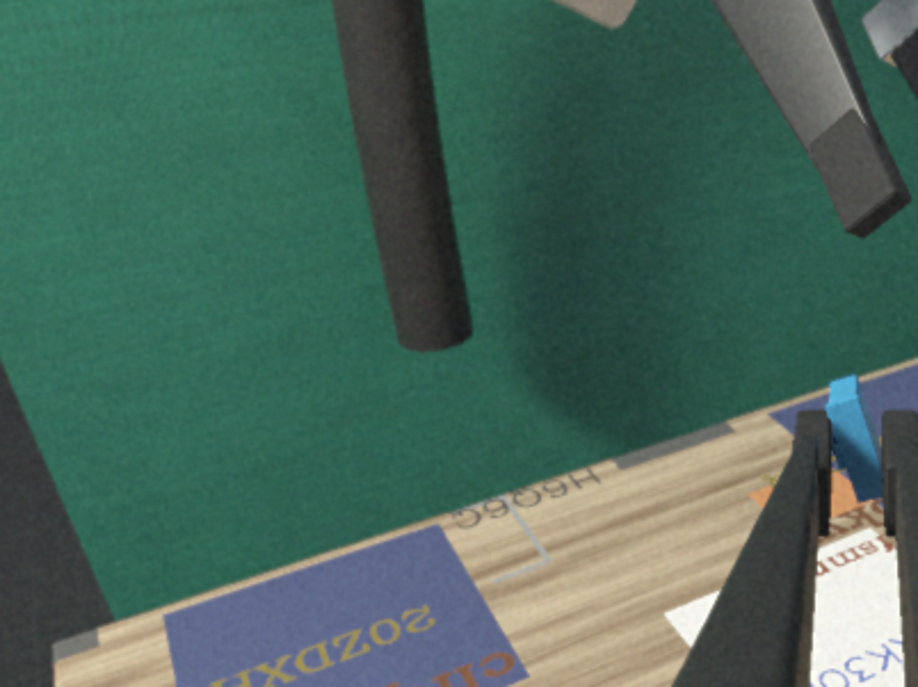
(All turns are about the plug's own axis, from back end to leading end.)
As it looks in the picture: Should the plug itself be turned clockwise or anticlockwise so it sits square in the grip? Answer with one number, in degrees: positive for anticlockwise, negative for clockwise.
-18
